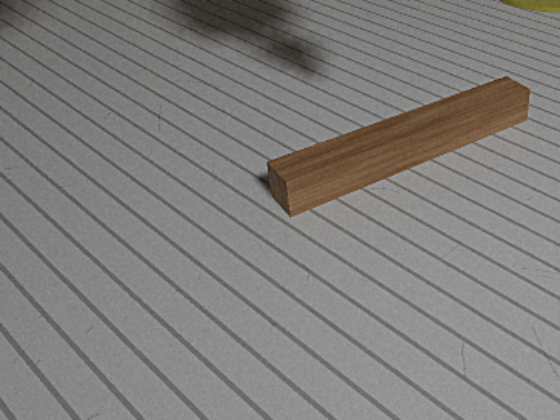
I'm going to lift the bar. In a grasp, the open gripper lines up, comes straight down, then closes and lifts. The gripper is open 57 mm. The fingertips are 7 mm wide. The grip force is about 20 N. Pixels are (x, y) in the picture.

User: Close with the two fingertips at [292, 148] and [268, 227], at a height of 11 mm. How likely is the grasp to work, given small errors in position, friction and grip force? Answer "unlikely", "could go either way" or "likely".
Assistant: could go either way
